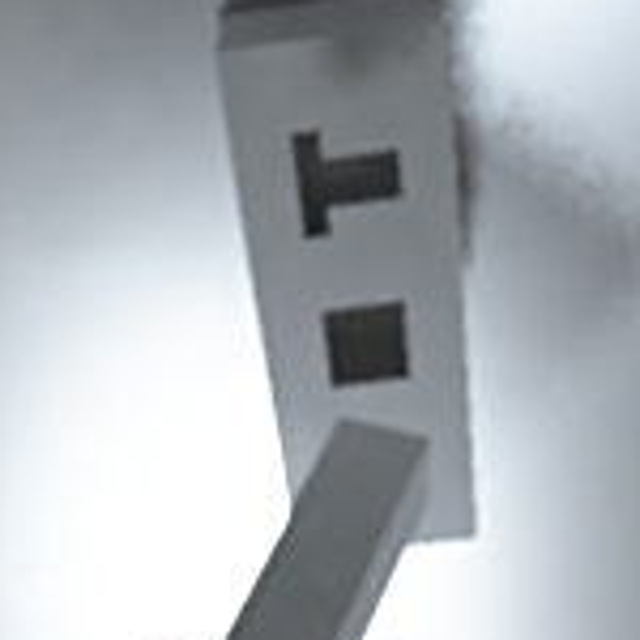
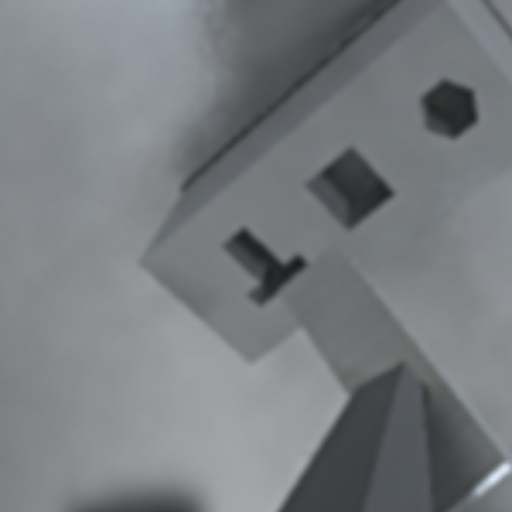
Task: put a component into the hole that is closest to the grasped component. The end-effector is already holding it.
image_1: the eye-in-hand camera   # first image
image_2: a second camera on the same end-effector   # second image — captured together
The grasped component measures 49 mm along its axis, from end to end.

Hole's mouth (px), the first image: [366, 345]
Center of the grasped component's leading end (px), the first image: [386, 457]
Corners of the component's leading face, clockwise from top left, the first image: [345, 417], [427, 437], [425, 496], [348, 476]
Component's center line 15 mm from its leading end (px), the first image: [340, 551]
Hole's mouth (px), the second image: [350, 189]
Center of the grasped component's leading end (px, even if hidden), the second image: [325, 285]
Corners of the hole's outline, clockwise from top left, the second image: [303, 185], [351, 145], [396, 194], [348, 231]
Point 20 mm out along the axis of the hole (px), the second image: [337, 237]
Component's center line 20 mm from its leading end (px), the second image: [385, 366]
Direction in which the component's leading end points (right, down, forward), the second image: [-0.50, -0.60, 0.63]
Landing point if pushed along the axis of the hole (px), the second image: [350, 189]
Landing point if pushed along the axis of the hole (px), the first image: [366, 345]
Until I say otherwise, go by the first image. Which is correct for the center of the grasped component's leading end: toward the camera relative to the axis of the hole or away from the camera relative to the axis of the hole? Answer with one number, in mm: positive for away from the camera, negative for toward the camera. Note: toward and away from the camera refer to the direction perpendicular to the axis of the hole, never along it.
0.0
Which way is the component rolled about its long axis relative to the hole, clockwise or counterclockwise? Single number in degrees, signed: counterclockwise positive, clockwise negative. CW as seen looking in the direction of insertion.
-8
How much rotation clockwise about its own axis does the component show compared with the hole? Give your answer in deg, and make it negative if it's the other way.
8
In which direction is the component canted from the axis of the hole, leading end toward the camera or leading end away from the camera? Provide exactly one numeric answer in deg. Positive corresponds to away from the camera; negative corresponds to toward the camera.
-17
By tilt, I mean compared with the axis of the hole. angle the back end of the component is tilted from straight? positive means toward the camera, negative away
-17°
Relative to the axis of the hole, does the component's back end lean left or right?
Left
